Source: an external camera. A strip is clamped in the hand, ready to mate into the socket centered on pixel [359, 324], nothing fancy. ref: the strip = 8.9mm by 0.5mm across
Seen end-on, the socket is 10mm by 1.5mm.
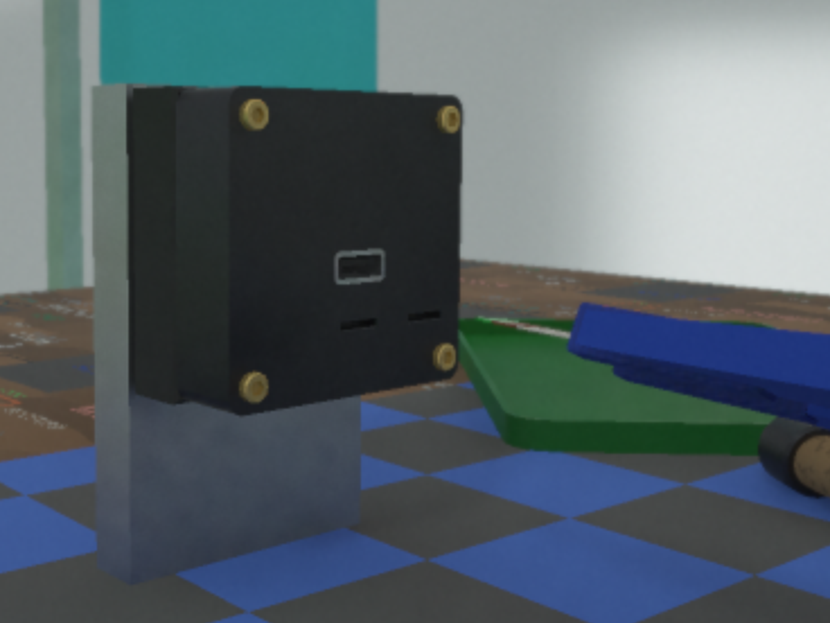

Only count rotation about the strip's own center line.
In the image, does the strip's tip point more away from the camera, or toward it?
Away
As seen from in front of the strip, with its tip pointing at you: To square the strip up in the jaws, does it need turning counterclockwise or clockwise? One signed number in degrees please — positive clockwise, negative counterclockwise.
-14.3
